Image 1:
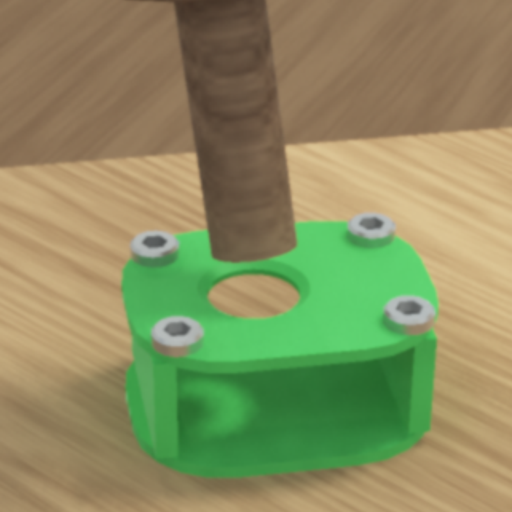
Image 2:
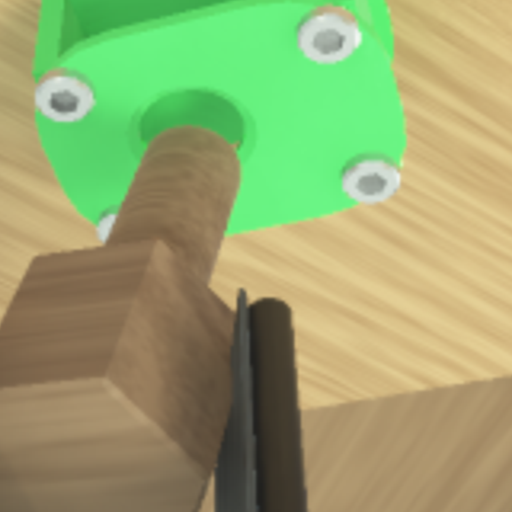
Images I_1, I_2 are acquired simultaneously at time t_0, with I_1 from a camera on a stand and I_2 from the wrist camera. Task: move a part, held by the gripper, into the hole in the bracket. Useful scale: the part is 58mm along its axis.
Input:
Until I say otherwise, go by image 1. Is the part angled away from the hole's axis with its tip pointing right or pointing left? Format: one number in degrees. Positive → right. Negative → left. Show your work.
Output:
Tip at (254,249)
30 mm back along its center line: (222,22)
If it were straight, that would be at (256,39)
The difference has a component of 33.9 px left
At about 7.99 px/mm, that's 33.9 / 7.99 = 4.2 mm
Its back end leans asin(4.2 / 30) = 8° that way, so its tip points right
=> 8
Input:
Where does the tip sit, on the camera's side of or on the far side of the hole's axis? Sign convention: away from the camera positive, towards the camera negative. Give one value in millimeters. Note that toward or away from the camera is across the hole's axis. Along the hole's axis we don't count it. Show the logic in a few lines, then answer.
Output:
Image 1: tip at (254,249), hole at (253,287)
Image 2: tip at (191,170), hole at (191,136)
Let g be the gap along the axis, d the offset away from image 1's camera, and s the offset to the right in image 1
s ≈ 0.0 mm
In image 1 it looks 5.1 mm out along the axis: 0.85 g + 0.53 d = 5.1
In image 2 it looks 4.0 mm out along the axis: 0.66 g - 0.75 d - 0.09 s = 4.0
Solving: g = 6.0 mm, d = 0.0 mm
=> 0.0
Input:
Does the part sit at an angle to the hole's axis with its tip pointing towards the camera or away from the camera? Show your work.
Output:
If it were straight, the part would be seen about 59° from end-on
It's seen about 74° from end-on
Its back end leans 74 - 59 = 15° away from the camera, so its tip points towards the camera
=> towards
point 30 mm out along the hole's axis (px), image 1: (255,83)
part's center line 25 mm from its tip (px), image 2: (148,285)
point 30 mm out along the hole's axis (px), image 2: (189,326)
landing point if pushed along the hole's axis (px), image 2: (192,136)
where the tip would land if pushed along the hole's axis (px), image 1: (253,287)
